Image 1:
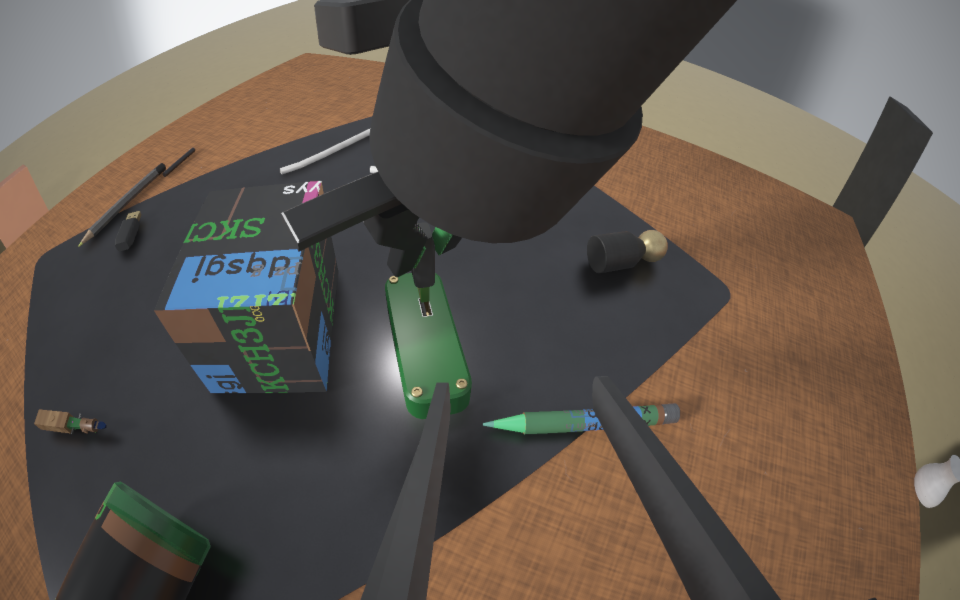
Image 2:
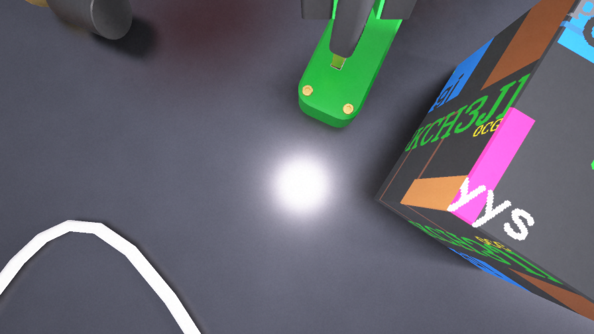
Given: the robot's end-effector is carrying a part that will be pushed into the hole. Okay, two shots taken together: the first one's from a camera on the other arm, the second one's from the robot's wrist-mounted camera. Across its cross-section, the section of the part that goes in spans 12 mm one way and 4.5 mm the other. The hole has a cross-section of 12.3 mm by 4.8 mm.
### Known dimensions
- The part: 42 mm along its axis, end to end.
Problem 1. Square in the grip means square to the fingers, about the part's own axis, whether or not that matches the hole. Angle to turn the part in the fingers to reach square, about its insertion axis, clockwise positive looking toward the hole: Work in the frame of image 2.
-25.3°
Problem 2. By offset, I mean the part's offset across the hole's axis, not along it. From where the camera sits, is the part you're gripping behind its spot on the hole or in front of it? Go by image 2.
In front
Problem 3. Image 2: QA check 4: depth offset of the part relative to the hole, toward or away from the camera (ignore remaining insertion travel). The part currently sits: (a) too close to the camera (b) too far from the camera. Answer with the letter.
a
